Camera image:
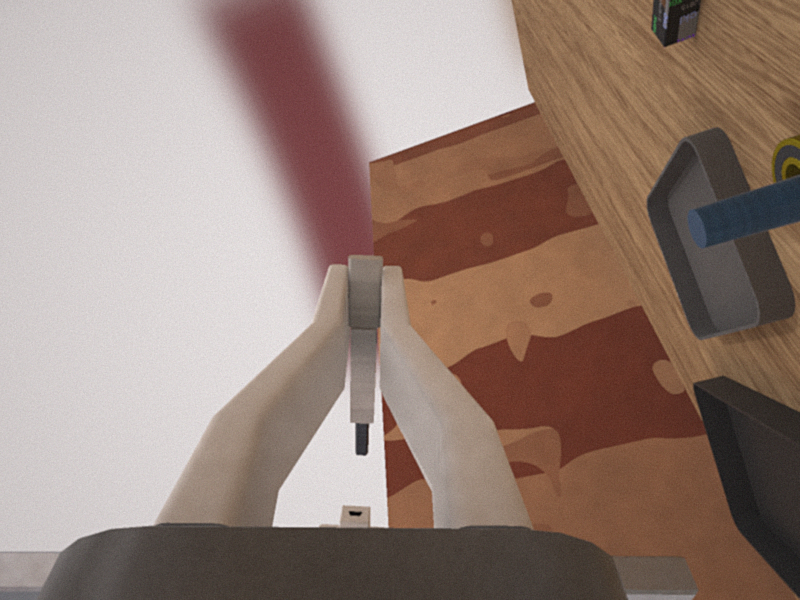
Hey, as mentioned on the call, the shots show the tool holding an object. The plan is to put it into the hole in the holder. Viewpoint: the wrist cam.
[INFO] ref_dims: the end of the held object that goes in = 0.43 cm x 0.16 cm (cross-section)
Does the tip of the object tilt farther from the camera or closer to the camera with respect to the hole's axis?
Closer
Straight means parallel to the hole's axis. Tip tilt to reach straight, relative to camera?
4° away from the camera.
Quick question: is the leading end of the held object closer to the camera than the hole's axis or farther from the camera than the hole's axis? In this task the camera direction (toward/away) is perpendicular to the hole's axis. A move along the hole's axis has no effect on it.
Farther
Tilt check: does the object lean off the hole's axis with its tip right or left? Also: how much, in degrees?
Left, 1 deg
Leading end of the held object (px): x=361, y=454
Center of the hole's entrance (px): x=355, y=513
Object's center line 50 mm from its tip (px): x=364, y=308
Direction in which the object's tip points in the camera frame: [-0.05, 0.91, 0.41]
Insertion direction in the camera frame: [-0.04, 0.87, 0.48]
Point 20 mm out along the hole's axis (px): x=355, y=469
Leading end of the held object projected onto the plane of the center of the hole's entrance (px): x=361, y=504
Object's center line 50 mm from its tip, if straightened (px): x=362, y=315
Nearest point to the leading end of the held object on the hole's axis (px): x=355, y=462
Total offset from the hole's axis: 0.0041 m
